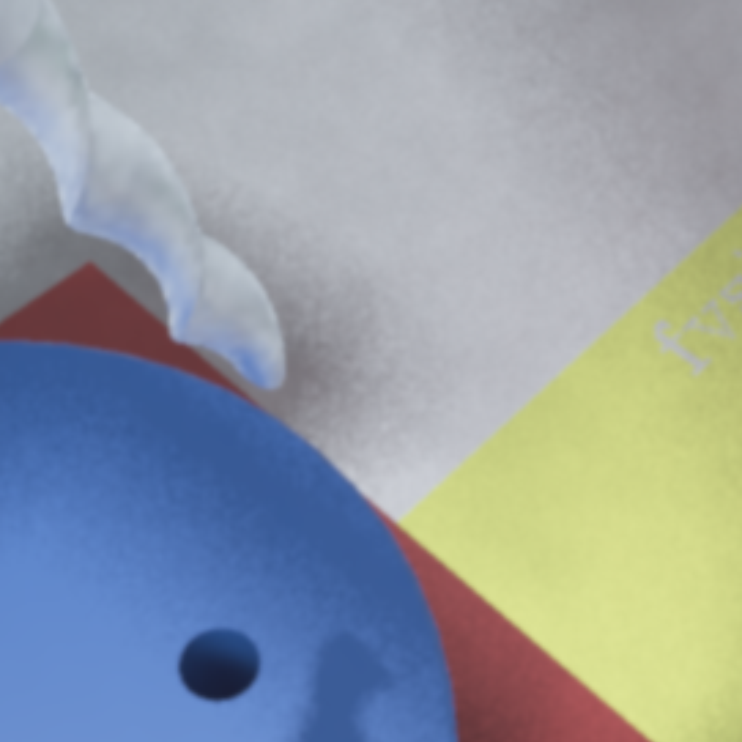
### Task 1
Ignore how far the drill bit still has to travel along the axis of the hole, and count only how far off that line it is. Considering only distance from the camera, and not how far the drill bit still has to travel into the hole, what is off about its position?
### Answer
It is too far from the camera
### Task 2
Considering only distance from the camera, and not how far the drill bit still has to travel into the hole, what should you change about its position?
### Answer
Move it closer to the camera
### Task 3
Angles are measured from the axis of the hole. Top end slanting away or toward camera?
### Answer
toward
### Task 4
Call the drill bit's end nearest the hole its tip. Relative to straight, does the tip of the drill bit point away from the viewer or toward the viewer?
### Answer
away
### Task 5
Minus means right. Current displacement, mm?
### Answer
-5 mm
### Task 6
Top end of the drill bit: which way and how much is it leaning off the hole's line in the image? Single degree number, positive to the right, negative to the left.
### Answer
-16°
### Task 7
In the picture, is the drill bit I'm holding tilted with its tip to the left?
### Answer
No
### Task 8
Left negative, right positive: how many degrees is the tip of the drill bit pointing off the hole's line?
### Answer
16°
